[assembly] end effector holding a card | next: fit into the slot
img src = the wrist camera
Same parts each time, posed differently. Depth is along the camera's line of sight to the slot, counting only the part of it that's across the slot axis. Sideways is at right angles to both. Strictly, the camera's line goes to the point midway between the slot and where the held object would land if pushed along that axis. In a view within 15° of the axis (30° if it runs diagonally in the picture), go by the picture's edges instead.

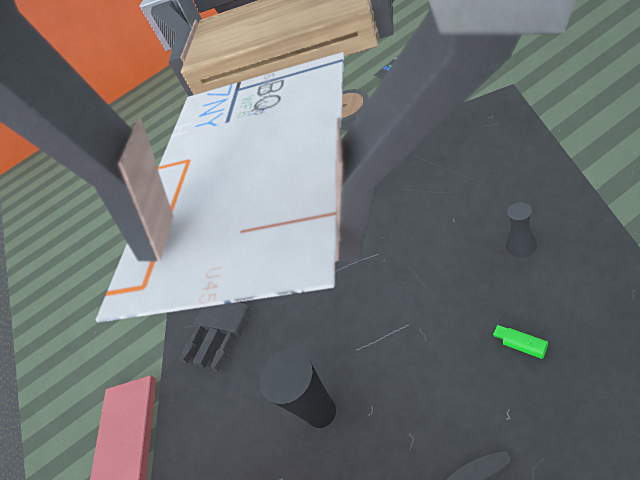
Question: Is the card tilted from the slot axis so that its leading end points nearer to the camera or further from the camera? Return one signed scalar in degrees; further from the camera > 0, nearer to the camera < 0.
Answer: -1
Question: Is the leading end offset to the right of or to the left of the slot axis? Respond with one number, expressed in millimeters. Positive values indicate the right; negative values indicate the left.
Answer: -3.9
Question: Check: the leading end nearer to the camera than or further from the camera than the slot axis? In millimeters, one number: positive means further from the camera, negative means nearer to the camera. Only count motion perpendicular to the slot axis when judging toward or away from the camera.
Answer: 2.4
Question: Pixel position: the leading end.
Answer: (262, 76)
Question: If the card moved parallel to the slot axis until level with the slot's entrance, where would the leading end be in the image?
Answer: (264, 63)

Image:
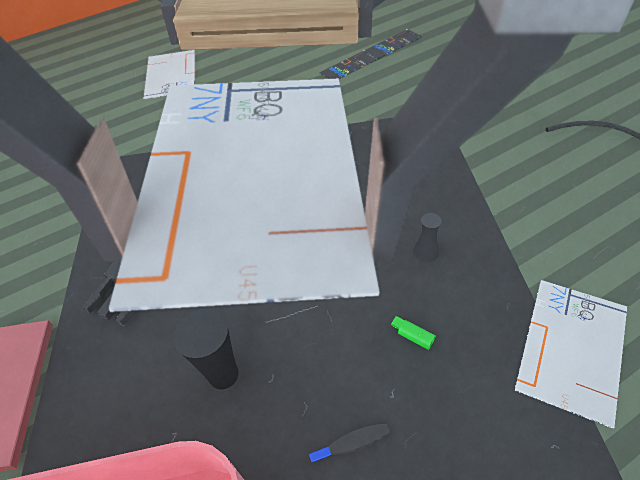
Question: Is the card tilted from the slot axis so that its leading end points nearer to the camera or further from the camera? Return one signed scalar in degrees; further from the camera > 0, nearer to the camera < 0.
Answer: 3
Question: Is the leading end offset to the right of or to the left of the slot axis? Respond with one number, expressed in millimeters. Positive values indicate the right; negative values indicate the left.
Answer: -1.2
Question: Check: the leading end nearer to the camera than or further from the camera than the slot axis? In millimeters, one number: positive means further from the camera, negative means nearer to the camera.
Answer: 3.3
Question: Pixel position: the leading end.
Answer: (254, 83)
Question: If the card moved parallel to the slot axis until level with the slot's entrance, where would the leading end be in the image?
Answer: (262, 39)

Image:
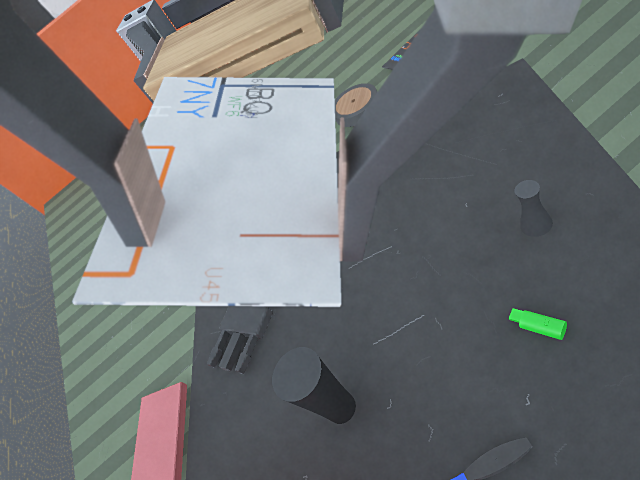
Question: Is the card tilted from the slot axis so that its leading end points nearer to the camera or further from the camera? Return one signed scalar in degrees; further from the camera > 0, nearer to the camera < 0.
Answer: 0
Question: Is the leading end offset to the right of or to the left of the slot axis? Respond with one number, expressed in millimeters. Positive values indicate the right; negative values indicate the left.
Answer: 6.9
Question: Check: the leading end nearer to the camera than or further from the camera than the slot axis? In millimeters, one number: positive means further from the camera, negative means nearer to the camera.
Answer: -3.1
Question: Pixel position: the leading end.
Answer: (249, 78)
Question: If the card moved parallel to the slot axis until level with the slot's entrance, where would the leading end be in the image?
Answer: (252, 62)

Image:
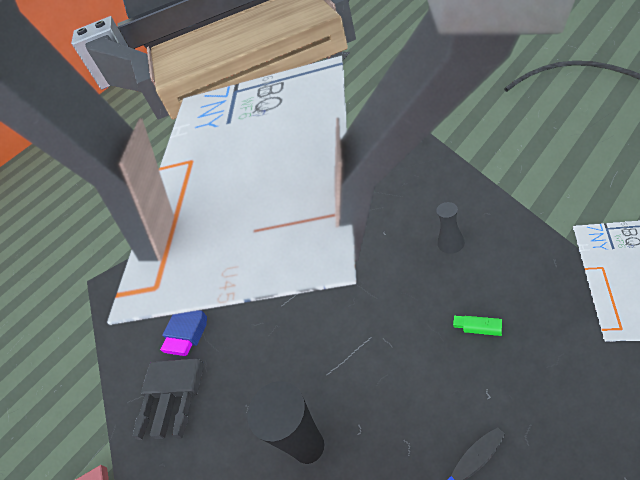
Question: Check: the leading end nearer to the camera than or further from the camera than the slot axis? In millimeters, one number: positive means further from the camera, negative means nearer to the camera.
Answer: -0.2
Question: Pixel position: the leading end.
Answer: (260, 78)
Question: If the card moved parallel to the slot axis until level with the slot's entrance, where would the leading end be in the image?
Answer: (254, 68)

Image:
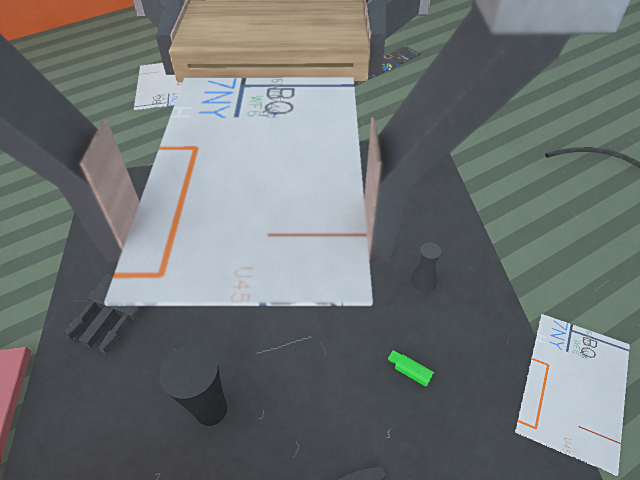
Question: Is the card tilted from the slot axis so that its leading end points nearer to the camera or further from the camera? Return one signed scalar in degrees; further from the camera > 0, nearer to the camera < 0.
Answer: 0
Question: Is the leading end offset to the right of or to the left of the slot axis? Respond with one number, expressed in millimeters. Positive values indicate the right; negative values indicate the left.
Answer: 0.0
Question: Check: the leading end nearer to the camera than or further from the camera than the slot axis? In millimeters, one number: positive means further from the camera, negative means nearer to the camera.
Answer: 0.0
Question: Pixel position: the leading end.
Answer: (268, 78)
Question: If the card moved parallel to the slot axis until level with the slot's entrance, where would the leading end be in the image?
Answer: (270, 66)

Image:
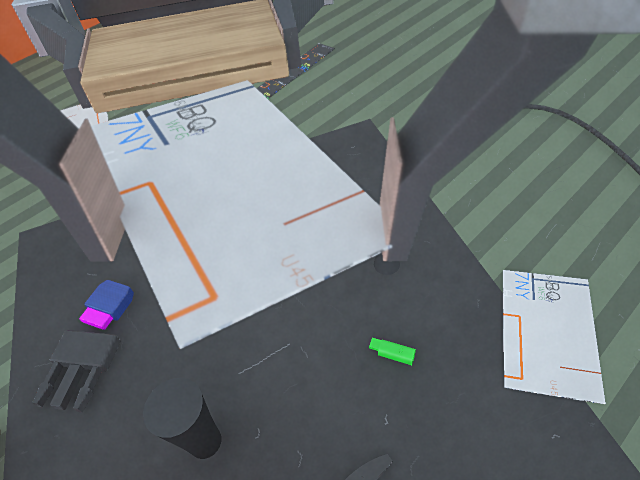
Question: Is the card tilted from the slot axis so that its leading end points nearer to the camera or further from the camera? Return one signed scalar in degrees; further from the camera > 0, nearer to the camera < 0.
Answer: 5
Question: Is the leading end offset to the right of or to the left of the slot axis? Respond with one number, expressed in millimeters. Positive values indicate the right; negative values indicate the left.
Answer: -6.6
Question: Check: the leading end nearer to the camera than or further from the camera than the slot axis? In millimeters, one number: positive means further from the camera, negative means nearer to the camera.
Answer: 3.7
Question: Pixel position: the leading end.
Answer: (169, 104)
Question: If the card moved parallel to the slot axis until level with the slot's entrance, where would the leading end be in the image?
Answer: (168, 89)

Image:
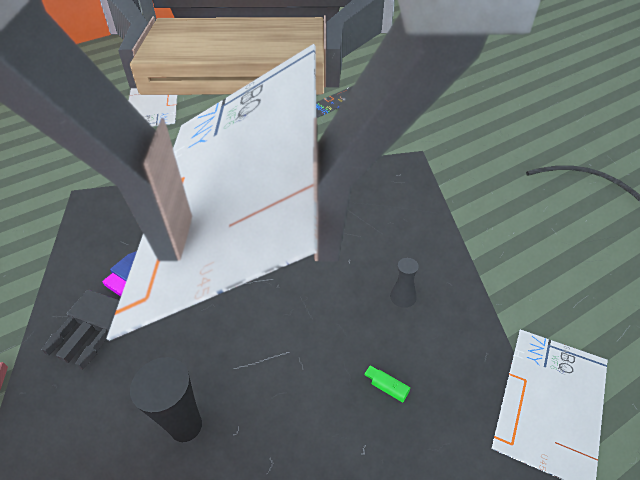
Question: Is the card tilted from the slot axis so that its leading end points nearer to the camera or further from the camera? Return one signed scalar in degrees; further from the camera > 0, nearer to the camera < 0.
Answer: 1
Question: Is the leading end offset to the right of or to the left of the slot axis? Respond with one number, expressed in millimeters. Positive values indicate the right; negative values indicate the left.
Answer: 5.5
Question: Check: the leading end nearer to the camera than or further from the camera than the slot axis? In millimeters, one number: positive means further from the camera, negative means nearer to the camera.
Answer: -3.7
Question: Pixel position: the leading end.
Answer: (244, 88)
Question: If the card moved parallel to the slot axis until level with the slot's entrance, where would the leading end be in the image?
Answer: (247, 74)

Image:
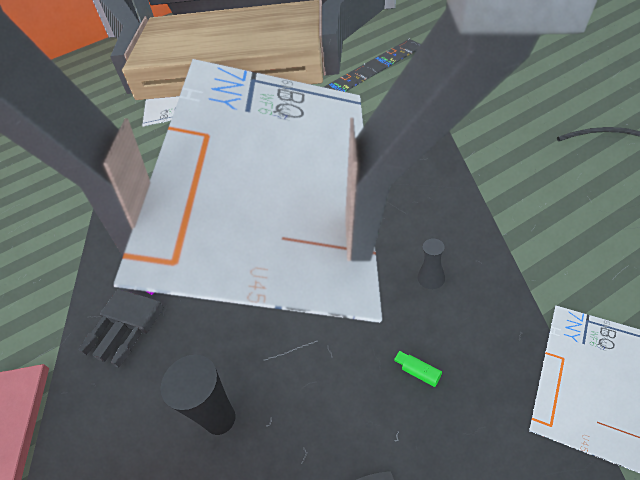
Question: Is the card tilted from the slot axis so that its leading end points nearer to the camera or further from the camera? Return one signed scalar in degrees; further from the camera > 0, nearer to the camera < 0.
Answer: 0
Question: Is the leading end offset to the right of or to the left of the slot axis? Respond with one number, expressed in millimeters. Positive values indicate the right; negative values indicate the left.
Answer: 17.5
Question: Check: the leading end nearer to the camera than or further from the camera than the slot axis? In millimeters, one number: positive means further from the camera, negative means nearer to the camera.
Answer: -6.7
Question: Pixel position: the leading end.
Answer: (278, 78)
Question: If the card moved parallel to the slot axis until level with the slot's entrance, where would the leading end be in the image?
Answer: (279, 71)
